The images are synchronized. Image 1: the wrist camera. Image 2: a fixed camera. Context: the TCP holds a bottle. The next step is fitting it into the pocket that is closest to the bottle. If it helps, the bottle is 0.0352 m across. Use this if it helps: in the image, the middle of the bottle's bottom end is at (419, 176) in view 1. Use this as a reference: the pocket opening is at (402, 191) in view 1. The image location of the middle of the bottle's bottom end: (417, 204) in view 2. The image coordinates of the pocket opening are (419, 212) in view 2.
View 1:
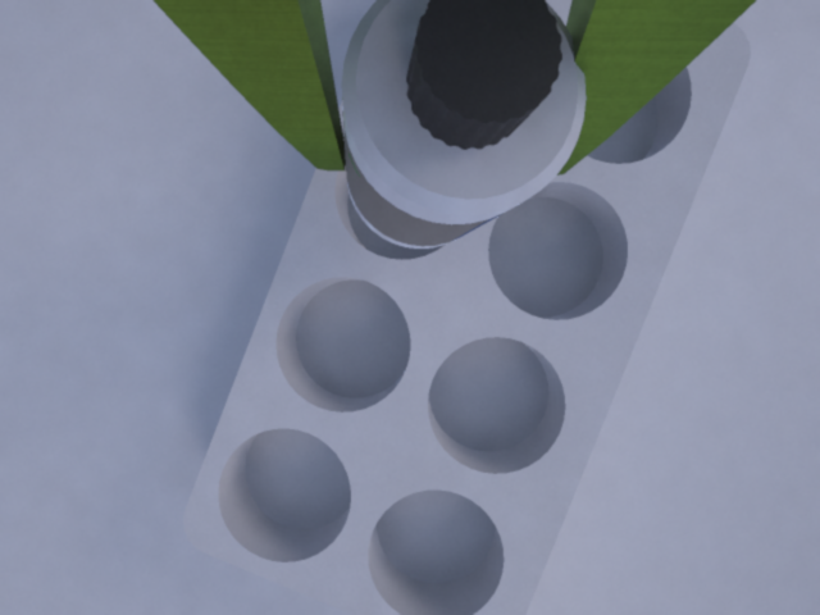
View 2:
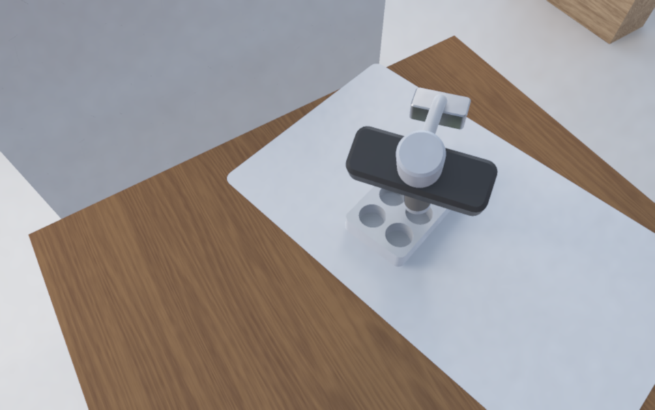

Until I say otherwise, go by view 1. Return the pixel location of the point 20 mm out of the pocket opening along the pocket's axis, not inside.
(397, 175)

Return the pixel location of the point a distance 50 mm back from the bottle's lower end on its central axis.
(456, 108)

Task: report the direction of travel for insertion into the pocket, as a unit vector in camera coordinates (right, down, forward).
[0.04, -0.01, 1.00]

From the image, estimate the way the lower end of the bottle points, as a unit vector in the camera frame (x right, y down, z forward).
[-0.10, -0.02, 0.99]

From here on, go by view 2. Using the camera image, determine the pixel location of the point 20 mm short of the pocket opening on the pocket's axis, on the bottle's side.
(421, 204)

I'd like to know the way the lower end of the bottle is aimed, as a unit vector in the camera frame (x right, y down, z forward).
[0.15, 0.58, 0.80]

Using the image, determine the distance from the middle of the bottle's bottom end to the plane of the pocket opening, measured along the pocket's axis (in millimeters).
19 mm

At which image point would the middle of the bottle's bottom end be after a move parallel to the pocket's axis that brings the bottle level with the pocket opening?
(415, 211)

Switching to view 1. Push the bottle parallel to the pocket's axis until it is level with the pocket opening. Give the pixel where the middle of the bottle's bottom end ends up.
(421, 191)

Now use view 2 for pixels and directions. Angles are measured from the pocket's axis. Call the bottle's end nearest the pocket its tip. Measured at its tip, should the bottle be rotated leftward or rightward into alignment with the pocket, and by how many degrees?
Leftward, 8°

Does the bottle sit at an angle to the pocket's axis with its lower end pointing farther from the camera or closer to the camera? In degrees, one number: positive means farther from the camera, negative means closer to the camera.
-1
